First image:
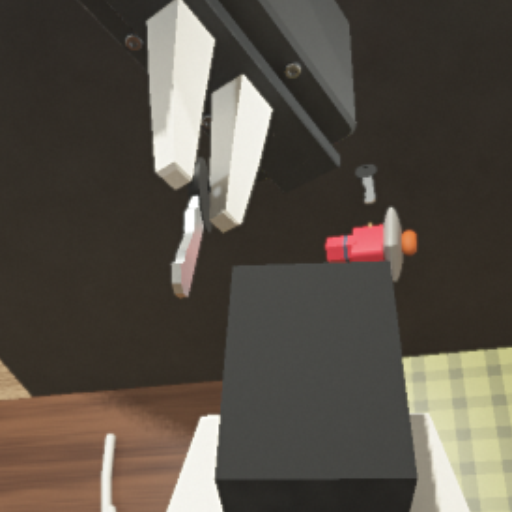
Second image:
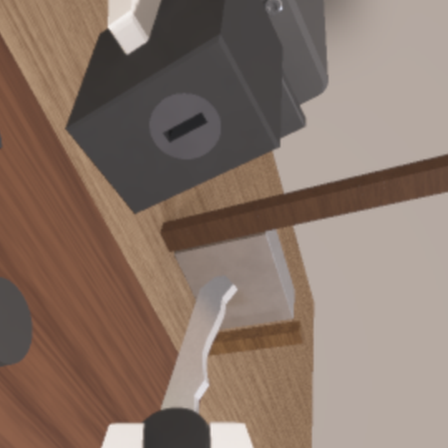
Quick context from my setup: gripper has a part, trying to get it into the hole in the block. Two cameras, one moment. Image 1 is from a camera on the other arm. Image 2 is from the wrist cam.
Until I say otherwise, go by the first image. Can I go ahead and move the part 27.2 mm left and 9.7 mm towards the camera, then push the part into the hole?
No. That move goes the wrong way. Swing the part's back end 12° towards the camera, pivoting on its tip. Roll it 2° counterclockwise, as seen from its back end. Shift the part 27.2 mm right and 9.7 mm towards the camera. Then push it straight in.

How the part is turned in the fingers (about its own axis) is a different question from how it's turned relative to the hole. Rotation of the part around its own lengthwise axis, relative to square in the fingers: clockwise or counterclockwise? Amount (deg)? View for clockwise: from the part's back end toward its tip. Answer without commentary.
31° counterclockwise
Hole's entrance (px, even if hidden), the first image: (316, 319)
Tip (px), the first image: (177, 288)
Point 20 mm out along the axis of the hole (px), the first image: (314, 246)
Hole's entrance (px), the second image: (185, 127)
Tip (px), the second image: (221, 278)
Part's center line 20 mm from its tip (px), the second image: (198, 353)
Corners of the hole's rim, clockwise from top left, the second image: (162, 132), (201, 111), (208, 122), (169, 142)
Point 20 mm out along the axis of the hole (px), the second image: (173, 191)
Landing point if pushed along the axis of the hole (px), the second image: (226, 233)
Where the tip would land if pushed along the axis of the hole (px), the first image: (169, 343)
